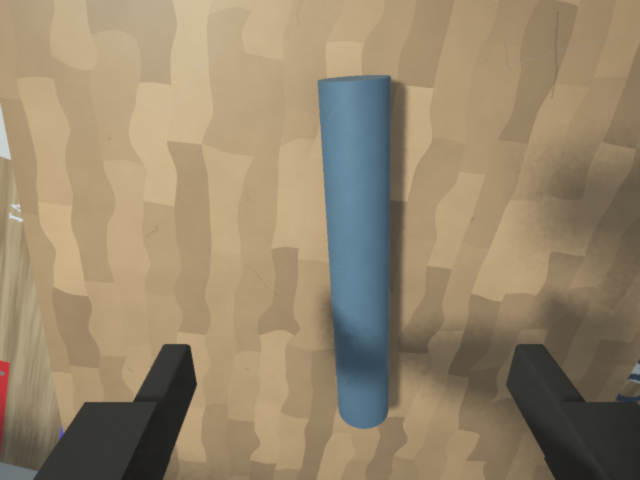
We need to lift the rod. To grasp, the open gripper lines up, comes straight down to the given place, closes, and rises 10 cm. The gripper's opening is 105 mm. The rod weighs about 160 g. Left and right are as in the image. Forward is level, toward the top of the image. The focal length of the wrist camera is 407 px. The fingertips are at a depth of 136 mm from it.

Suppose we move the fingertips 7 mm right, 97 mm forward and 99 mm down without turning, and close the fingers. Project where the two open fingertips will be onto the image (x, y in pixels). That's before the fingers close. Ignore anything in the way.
(243, 44) and (474, 43)

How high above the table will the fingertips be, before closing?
9 mm

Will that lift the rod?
No.

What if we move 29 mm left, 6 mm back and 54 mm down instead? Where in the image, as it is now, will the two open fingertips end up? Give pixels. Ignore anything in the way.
(167, 290) and (394, 290)

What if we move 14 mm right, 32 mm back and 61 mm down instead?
(266, 328) and (474, 328)

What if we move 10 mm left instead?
(166, 362) and (479, 362)

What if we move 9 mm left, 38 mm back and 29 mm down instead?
(204, 385) and (443, 385)

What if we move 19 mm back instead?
(202, 403) and (498, 403)

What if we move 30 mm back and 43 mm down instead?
(229, 348) and (457, 348)

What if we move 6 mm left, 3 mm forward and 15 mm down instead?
(189, 328) and (476, 328)
